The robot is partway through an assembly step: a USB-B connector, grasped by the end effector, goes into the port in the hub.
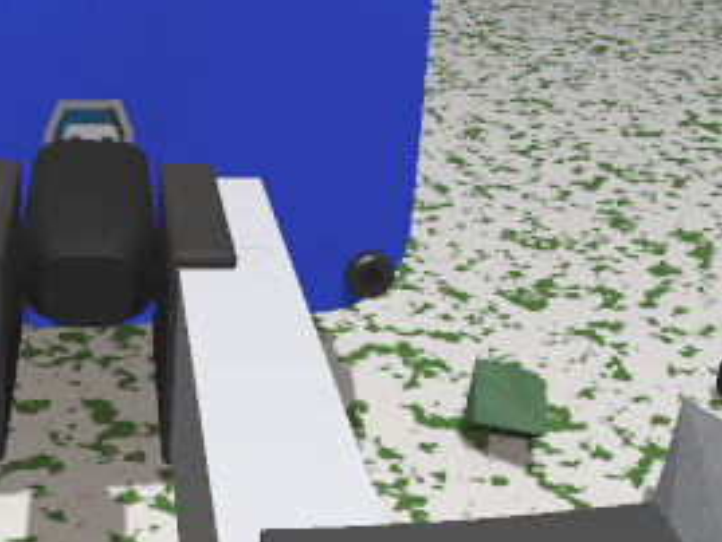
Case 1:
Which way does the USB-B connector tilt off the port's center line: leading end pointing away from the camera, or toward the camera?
away
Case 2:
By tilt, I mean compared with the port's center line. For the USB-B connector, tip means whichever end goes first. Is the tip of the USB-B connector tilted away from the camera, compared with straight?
Yes
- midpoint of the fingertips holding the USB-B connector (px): x=88, y=257
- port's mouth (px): x=88, y=139
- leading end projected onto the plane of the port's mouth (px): x=88, y=146
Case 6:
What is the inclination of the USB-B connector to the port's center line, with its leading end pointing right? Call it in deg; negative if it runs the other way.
6
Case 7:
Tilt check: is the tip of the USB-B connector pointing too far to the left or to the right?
right
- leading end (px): x=91, y=153
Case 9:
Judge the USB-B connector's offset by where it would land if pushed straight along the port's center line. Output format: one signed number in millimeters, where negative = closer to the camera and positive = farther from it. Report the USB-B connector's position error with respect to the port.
1
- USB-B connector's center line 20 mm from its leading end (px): x=89, y=212
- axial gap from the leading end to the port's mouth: 2 mm
